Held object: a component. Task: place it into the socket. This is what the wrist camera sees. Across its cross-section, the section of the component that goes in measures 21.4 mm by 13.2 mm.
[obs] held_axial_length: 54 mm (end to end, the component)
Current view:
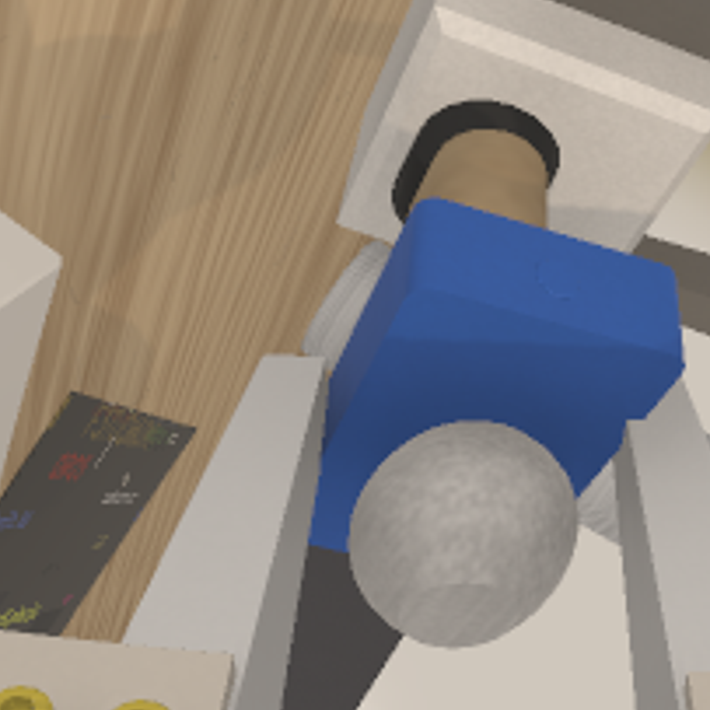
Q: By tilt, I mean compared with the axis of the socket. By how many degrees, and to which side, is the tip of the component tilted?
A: 4° to the left
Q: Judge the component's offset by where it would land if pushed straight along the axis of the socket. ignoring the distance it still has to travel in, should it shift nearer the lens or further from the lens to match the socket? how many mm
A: nearer the lens, 1.1 mm
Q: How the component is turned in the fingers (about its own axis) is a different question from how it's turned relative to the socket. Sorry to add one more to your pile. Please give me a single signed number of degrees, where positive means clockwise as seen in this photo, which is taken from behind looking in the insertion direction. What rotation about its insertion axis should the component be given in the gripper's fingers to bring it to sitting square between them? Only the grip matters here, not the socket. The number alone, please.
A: -19
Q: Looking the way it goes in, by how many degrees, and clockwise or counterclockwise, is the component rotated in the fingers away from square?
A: It's rotated 19° clockwise away from square.
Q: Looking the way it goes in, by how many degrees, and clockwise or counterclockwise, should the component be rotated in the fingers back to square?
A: It should be rotated 19° counterclockwise back to square.
